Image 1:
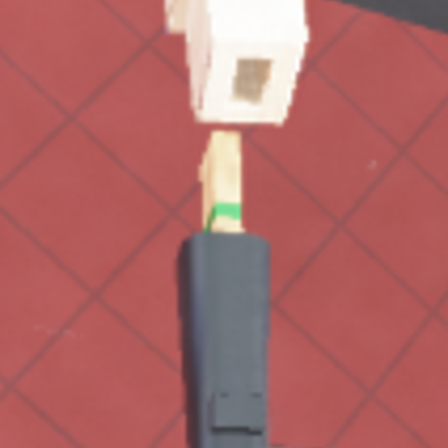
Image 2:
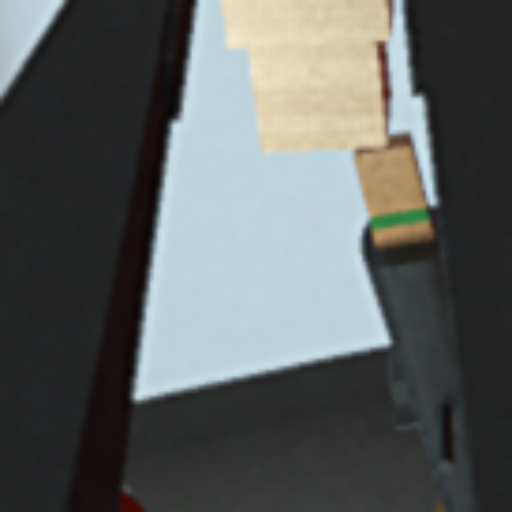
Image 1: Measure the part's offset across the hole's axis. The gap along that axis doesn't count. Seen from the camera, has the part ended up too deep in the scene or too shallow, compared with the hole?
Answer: Too deep
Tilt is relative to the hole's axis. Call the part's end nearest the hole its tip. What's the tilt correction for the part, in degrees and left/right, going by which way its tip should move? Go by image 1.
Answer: 4° left
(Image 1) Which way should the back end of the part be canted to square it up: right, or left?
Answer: It should be canted right.
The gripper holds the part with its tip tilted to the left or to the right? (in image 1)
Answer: The tip is tilted to the right.
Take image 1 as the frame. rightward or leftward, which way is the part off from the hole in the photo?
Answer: leftward
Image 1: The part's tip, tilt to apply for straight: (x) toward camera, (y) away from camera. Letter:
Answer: y
